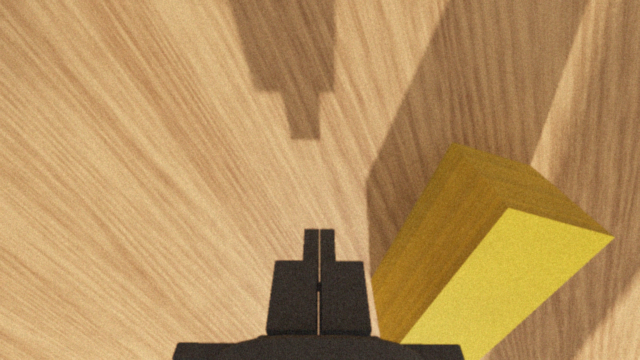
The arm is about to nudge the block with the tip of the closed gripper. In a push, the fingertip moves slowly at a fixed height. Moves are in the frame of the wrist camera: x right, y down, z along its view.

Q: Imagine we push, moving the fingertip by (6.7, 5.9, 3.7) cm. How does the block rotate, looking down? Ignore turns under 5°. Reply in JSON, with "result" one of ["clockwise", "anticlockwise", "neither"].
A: {"result": "anticlockwise"}

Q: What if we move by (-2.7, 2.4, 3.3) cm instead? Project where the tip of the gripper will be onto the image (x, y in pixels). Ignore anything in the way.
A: (275, 268)

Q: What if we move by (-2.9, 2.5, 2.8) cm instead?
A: (270, 272)
